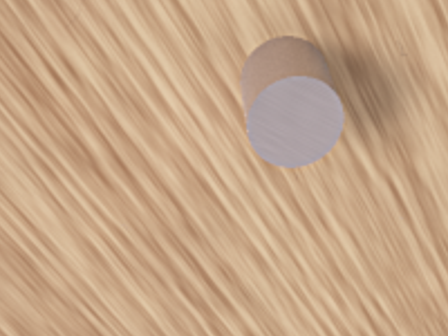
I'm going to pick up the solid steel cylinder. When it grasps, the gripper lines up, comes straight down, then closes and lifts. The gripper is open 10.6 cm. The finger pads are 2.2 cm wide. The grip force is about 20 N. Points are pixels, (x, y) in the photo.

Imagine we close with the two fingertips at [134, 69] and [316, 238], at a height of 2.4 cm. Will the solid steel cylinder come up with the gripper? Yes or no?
No
